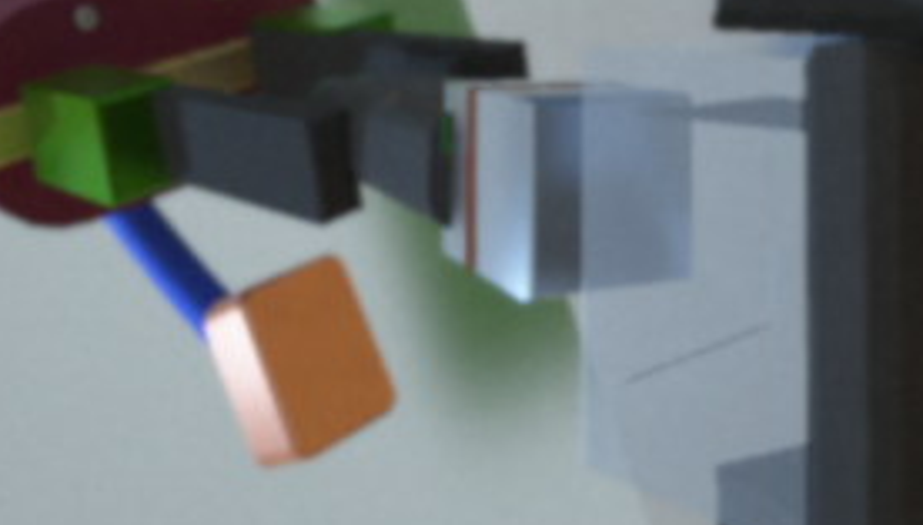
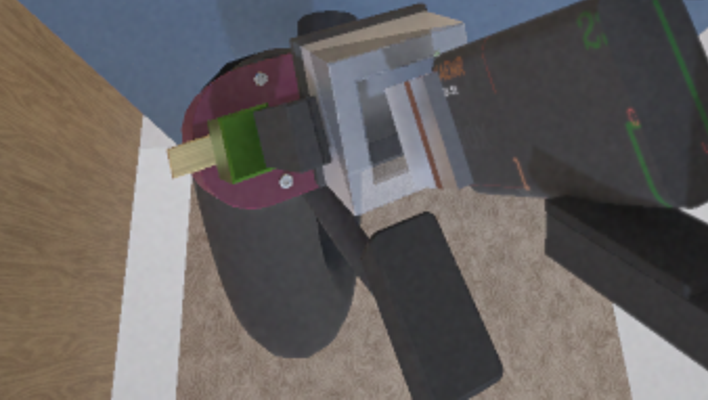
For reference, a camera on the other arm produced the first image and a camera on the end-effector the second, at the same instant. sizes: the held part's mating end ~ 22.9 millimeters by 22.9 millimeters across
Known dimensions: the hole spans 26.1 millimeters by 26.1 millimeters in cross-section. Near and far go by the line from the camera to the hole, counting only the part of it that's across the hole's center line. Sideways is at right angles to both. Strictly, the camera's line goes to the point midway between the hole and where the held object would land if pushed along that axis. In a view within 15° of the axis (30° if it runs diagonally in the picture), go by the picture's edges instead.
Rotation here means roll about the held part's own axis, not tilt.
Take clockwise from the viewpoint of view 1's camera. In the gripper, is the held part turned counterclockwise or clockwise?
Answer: Clockwise
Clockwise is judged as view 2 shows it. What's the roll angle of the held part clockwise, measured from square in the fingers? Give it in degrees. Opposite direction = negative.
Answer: -14
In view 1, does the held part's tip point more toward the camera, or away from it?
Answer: Toward
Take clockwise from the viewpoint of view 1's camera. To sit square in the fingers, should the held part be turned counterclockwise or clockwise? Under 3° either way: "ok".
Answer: Counterclockwise
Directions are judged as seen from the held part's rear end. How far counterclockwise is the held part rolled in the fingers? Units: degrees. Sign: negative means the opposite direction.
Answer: 14
